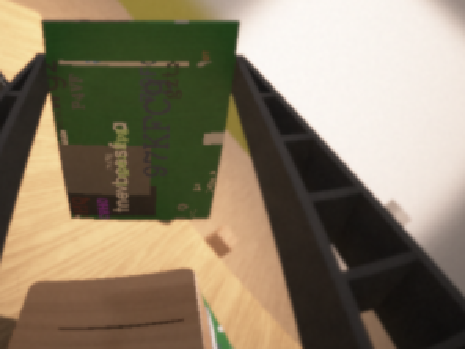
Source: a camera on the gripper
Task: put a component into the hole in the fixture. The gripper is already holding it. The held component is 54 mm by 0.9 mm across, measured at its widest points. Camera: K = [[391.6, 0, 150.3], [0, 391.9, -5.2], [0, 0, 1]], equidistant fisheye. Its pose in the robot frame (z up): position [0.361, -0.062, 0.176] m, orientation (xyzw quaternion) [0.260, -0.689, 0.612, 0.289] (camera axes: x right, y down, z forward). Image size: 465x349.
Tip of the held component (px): (140, 220)
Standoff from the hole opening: 44.7 mm
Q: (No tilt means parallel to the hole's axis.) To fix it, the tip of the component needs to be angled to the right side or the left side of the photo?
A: It needs to be angled to the right side.
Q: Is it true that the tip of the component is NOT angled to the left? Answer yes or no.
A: no
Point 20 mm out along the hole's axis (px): (105, 300)
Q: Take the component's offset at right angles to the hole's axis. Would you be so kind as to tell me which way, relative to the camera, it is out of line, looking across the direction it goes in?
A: Away from the camera
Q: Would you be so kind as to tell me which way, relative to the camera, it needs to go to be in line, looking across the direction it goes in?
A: Toward the camera
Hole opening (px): (118, 327)
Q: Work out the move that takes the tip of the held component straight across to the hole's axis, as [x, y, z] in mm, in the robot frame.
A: [10.1, 19.8, -16.3]
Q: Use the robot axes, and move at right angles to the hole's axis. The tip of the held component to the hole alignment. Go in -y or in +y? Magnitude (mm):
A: 19.8 mm +y
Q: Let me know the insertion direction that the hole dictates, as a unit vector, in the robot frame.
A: [-0.85, 0.00, -0.53]
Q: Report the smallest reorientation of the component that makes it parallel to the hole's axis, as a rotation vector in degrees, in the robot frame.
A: [8, 13, -12]
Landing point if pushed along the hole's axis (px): (163, 289)
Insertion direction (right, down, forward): [0.22, 0.97, 0.11]
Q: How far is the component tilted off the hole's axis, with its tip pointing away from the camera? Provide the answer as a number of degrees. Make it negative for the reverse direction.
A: 18
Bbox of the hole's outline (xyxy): [59, 318, 182, 330]
